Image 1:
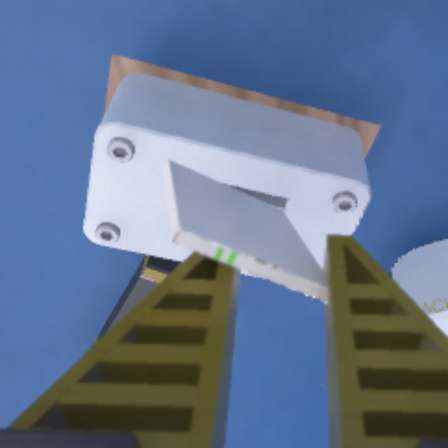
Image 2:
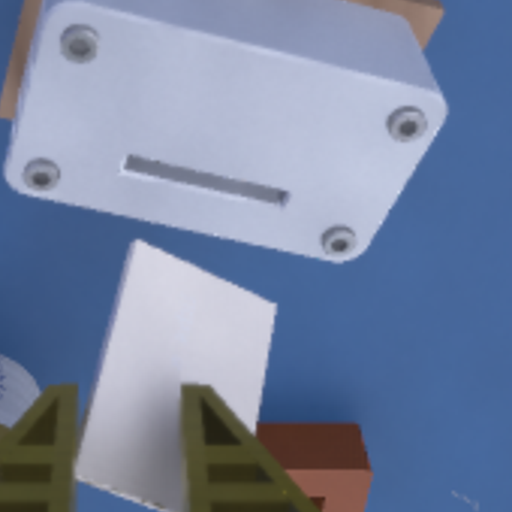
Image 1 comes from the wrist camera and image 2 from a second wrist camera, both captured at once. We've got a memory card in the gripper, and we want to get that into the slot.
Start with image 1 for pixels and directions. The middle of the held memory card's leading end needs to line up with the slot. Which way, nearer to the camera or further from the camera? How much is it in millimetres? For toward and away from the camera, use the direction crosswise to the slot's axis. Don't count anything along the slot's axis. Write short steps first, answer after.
Image 1: leading end at x=225, y=190, slot at x=230, y=192
Image 2: leading end at x=205, y=273, slot at x=205, y=183
Let g be the gap along the axis, d the offset away from image 1's camera, and s the offset to the right in image 1
s ≈ -1.0 mm
In image 1 it looks -0.2 mm out along the axis: 0.64 g + 0.76 d + 0.01 s = -0.2
In image 2 it looks 13.0 mm out along the axis: 0.66 g - 0.73 d - 0.19 s = 13.0
Solving: g = 9.9 mm, d = -8.6 mm
=> further, 8.6 mm

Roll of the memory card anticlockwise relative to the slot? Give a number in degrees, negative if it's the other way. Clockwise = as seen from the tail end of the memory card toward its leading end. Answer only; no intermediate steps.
-15

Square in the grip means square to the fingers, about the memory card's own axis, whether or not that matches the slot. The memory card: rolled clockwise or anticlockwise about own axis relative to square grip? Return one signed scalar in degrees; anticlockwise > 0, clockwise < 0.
-28

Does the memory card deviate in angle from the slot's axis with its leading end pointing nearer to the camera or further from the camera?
further

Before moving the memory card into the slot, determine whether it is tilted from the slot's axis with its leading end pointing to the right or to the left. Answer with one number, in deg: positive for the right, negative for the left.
-11

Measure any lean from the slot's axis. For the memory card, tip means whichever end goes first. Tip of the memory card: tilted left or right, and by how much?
Left by 11°
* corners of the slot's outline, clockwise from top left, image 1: x=172, y=173, x=288, y=200, x=284, y=210, x=170, y=183
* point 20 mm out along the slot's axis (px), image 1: x=221, y=263
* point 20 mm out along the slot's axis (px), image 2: x=214, y=285
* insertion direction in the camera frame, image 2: [0.02, -0.58, 0.81]
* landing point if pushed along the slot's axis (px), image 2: x=201, y=225
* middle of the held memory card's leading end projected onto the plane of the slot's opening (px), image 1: x=229, y=159

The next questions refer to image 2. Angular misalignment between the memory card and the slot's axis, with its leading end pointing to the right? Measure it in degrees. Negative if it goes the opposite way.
16

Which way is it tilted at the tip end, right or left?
right
